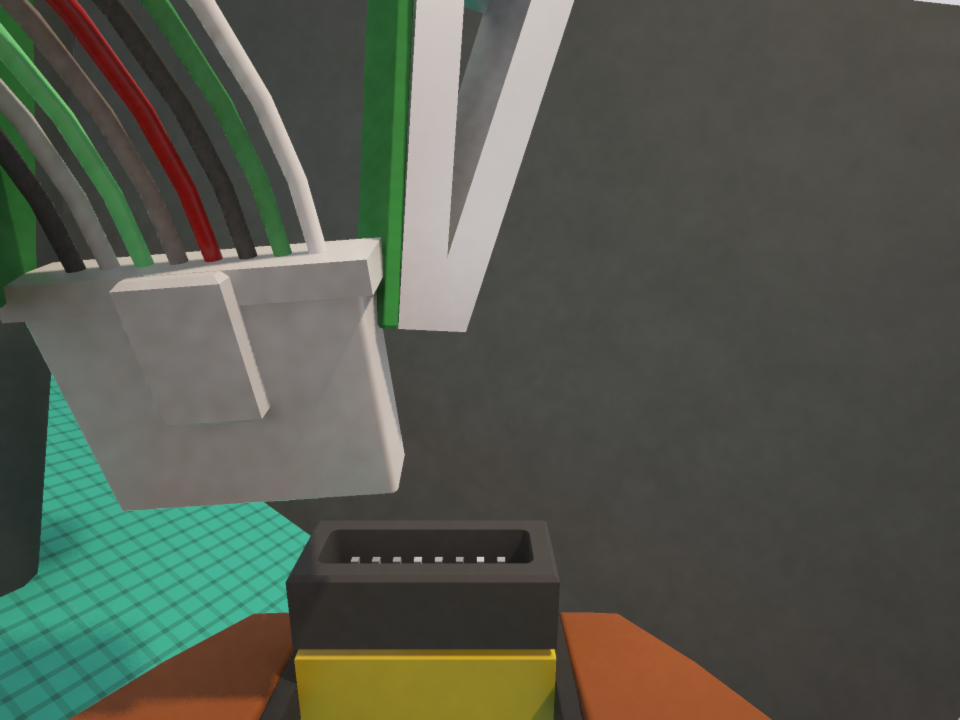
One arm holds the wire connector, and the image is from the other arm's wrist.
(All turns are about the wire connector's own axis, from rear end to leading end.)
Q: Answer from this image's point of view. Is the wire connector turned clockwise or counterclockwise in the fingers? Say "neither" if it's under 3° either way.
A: Clockwise
